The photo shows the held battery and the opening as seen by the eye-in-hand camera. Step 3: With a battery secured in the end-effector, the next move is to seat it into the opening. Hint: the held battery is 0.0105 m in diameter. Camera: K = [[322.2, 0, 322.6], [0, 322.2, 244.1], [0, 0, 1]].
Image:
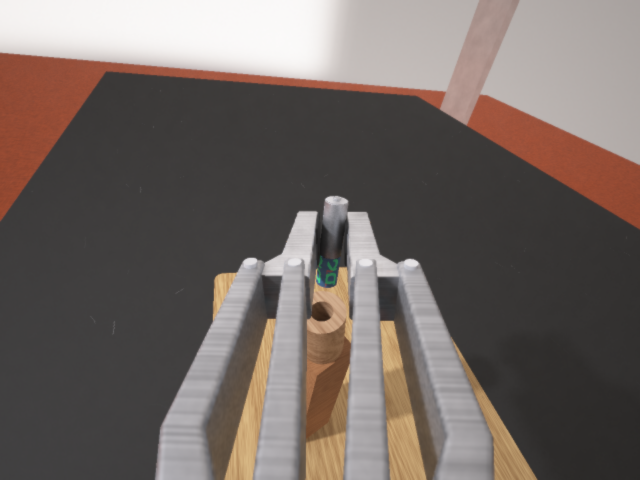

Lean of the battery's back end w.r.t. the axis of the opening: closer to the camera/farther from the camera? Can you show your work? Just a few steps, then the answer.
Tip at [326, 282]
30 mm back along its center line: [333, 228]
If it were straight, that would be at [326, 239]
The difference has a component of 13.5 px farther from the camera
At about 1.54 px/mm, that's 13.5 / 1.54 = 8.8 mm
Its back end leans asin(8.8 / 30) = 17° that way, so its tip points closer to the camera
=> farther
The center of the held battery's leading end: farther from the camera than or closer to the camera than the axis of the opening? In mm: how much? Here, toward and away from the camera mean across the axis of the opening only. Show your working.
Tip at [326, 282], opening at [321, 311]
Gap along the axis ≈ 18.5 mm
Pushed straight in, it lands at [326, 303]
Its miss has a component of 7.9 px farther from the camera
Scale that way ≈ 1.58 px/mm
Offset = 7.9 / 1.58 = 5.0 mm
=> 5.0 mm farther
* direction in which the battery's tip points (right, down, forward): [-0.10, 0.88, 0.47]
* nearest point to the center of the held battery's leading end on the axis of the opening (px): [321, 290]
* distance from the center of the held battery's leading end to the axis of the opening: 5.5 mm
